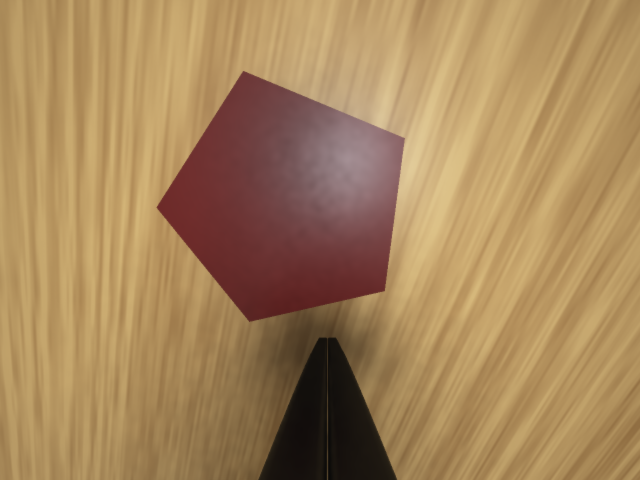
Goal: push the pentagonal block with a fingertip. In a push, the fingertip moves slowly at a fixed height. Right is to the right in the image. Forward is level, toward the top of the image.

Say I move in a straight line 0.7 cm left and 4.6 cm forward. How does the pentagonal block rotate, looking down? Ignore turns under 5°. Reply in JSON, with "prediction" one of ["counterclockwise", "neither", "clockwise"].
{"prediction": "neither"}

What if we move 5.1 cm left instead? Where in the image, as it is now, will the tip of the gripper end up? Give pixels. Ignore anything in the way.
[222, 346]

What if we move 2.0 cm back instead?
[327, 382]
